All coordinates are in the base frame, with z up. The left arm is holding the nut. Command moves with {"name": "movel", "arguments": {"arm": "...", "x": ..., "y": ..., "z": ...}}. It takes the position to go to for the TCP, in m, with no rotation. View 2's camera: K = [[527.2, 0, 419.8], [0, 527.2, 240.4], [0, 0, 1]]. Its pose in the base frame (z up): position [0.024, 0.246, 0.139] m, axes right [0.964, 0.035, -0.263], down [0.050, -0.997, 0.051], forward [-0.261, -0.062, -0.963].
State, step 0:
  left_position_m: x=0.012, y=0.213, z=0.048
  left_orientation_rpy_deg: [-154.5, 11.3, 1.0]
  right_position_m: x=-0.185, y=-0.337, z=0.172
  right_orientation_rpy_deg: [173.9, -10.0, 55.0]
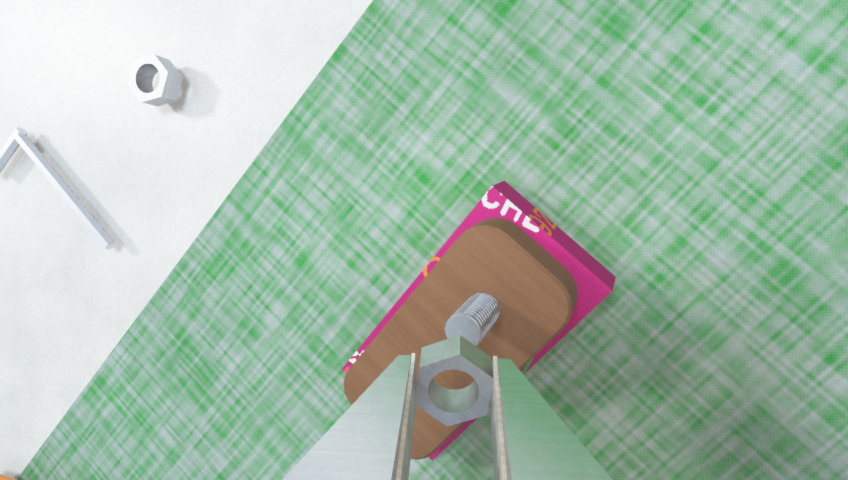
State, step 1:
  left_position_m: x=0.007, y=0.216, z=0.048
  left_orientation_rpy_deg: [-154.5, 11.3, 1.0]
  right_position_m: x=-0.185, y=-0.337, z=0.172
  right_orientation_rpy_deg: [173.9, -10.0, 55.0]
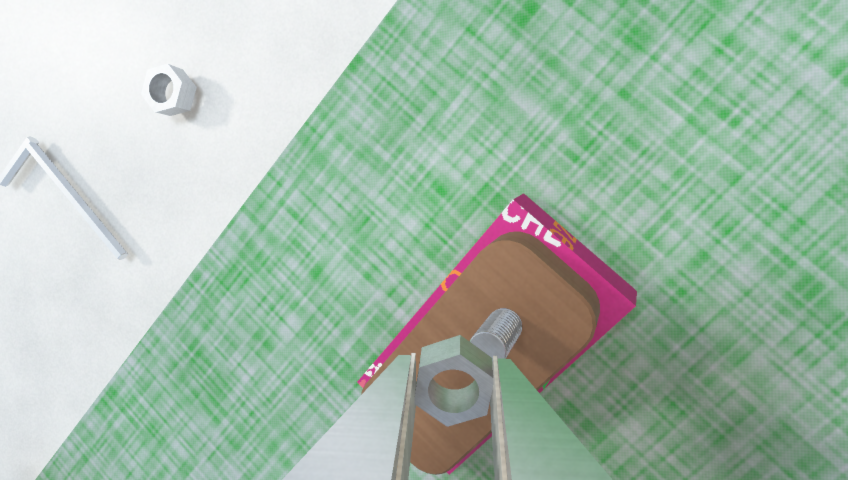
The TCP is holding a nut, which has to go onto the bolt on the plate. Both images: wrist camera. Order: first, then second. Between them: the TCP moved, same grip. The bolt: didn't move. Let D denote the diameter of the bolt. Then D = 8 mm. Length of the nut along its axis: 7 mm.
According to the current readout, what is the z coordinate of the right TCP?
0.172

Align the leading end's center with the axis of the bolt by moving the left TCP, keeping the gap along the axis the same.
{"name": "movel", "arguments": {"arm": "left", "x": 0.010, "y": 0.216, "z": 0.048}}

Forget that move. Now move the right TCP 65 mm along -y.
{"name": "movel", "arguments": {"arm": "right", "x": -0.185, "y": -0.402, "z": 0.172}}
